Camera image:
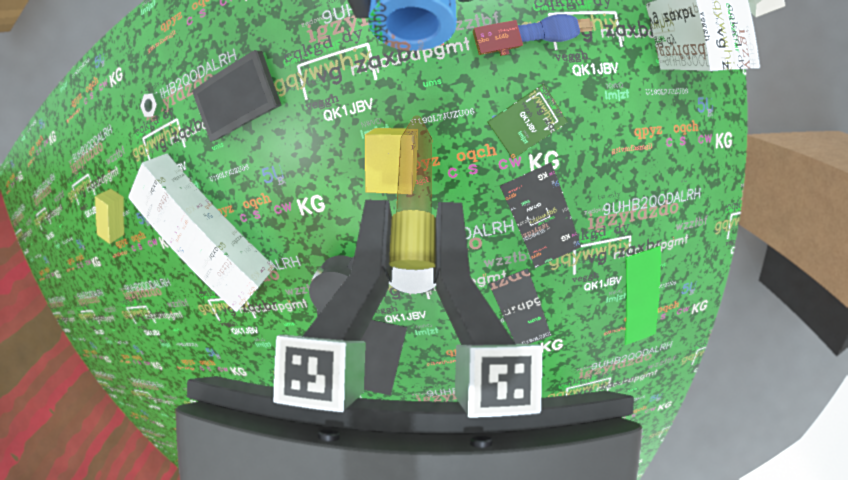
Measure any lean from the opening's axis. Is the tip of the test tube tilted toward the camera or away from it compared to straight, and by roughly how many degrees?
Away from the camera, 10.9°

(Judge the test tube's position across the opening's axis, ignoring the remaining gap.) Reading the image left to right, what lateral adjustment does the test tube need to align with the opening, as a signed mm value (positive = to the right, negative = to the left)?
-2.5 mm

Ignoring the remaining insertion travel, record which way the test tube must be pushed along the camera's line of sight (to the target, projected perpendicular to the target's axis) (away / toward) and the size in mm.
Toward, 43.0 mm
